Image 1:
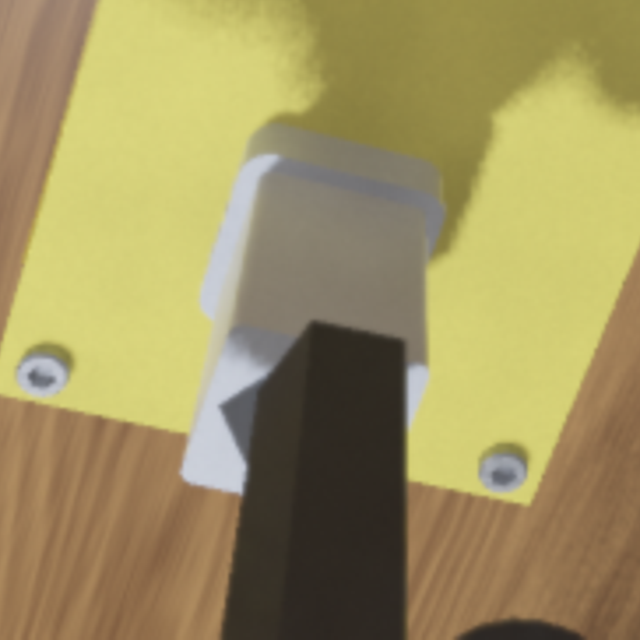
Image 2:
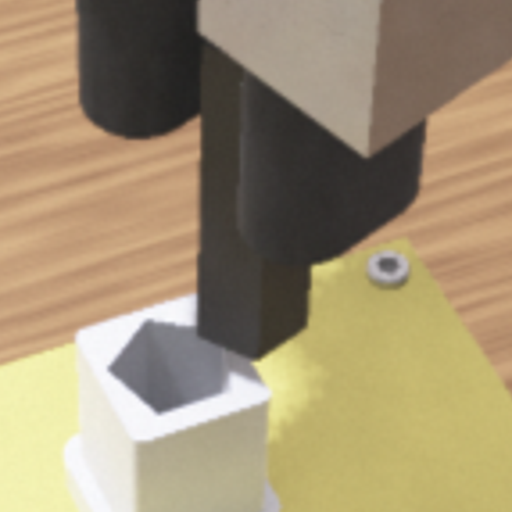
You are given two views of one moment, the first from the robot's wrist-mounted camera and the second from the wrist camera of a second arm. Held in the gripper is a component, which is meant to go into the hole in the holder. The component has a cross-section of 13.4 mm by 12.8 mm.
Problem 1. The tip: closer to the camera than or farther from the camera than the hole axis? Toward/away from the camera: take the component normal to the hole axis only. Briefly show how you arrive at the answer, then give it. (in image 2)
Image 2: tip at (249, 318), hole at (173, 364)
Image 1: tip at (340, 383), hole at (304, 424)
Let g be the gap along the axis, d the offset away from image 2's camera, and s the offset to the right in image 2
s ≈ 9.0 mm
In image 2 it looks 5.7 mm out along the axis: 0.65 g + 0.76 d - 0.02 s = 5.7
In image 1 it looks -3.1 mm out along the axis: 0.71 g - 0.43 d - 0.56 s = -3.1
Solving: g = 4.9 mm, d = 3.6 mm
=> Farther

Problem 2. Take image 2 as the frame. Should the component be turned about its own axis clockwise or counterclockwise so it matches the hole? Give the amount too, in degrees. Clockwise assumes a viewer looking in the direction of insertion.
19° clockwise
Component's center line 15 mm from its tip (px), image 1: (329, 541)
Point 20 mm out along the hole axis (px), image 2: (174, 250)
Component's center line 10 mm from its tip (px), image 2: (252, 261)
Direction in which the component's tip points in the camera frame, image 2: [-0.05, 0.61, 0.79]
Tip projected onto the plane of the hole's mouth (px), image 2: (248, 345)
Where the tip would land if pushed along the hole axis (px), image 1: (343, 340)

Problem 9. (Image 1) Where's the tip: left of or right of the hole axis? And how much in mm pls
2.8 mm right

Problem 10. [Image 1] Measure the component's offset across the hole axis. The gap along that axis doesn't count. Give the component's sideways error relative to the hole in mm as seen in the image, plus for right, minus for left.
+2.8 mm
